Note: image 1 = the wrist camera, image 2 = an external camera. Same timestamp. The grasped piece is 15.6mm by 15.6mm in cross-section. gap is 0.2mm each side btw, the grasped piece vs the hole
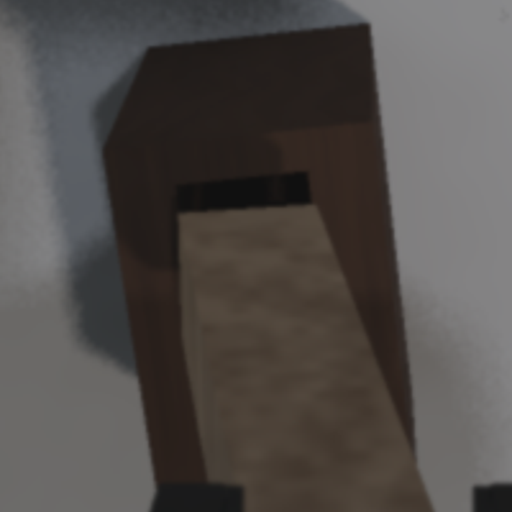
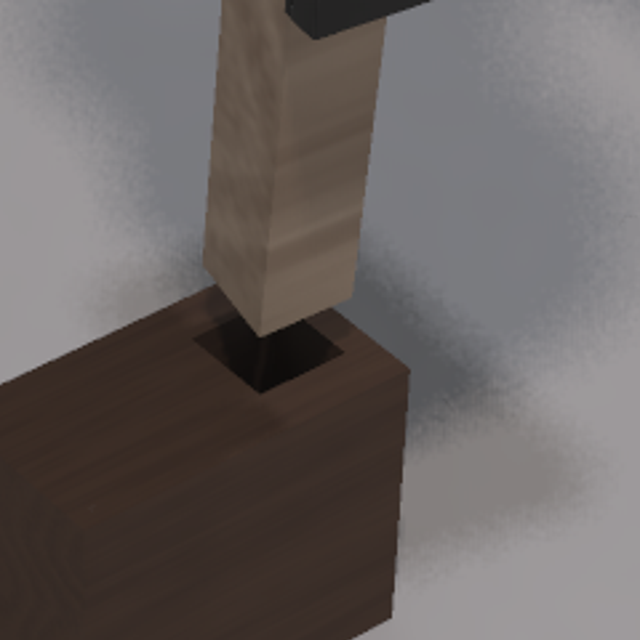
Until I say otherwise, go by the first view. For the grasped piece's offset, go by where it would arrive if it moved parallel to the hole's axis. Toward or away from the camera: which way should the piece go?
Away from the camera

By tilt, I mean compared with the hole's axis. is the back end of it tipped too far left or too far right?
right

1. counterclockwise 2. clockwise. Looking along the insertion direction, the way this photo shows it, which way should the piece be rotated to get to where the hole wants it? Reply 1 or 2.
1

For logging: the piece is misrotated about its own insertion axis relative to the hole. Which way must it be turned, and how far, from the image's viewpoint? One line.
counterclockwise 6 degrees

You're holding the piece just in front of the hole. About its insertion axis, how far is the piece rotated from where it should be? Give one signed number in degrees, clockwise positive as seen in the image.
+6°

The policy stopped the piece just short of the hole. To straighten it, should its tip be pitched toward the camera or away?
Its tip should be pitched away from the camera.
